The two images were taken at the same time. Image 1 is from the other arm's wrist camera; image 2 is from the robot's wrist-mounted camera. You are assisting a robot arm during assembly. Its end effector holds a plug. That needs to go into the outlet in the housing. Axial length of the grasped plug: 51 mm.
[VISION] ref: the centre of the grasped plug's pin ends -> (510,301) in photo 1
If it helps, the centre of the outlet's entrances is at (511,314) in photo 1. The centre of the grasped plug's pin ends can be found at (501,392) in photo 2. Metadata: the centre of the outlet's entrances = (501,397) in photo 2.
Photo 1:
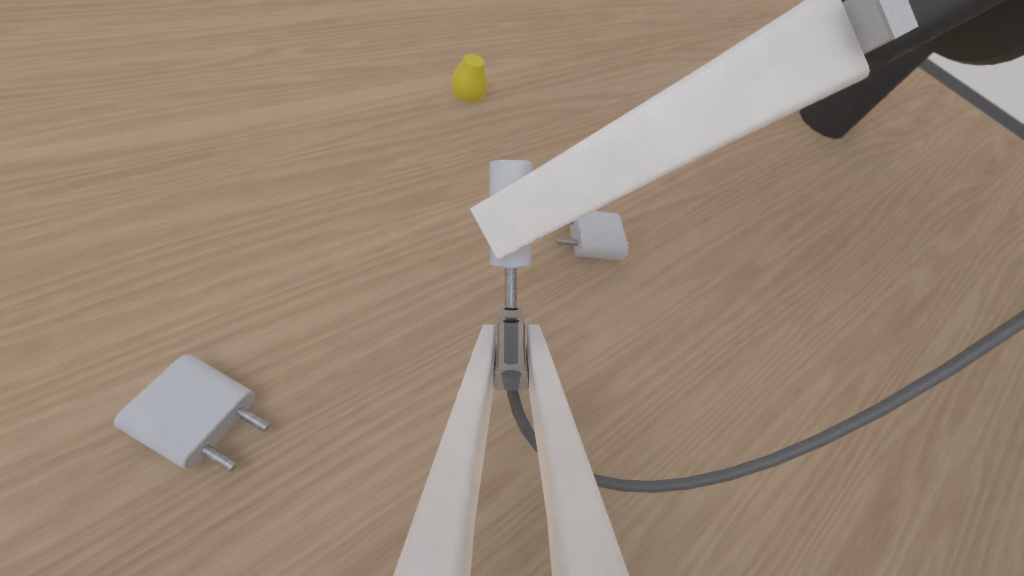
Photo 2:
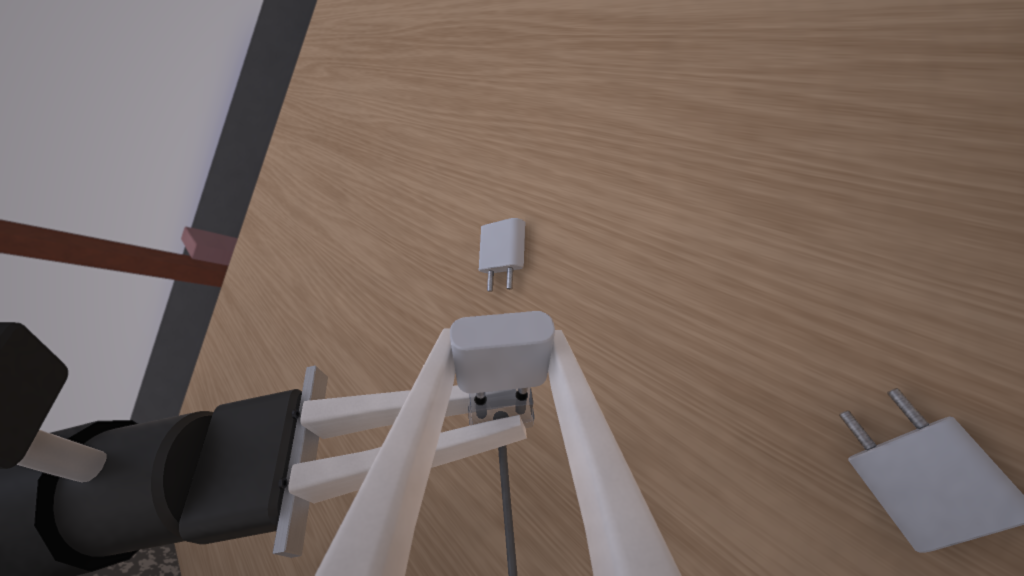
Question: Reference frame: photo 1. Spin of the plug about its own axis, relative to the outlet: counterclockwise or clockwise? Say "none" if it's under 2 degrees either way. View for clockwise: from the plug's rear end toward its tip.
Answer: none
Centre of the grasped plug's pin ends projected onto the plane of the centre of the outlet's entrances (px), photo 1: (510,314)
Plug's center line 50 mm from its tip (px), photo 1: (510,166)
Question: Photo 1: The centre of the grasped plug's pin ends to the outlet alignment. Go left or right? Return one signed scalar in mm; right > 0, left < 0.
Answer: 0.1
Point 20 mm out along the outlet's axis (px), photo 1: (511,262)
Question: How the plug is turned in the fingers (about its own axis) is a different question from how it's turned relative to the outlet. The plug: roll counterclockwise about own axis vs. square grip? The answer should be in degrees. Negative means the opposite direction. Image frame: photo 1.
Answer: 7
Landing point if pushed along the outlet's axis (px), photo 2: (501,396)
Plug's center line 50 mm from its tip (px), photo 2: (502,329)
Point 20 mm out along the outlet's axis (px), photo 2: (501,376)
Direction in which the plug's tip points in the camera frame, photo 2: [-0.02, 0.63, 0.78]
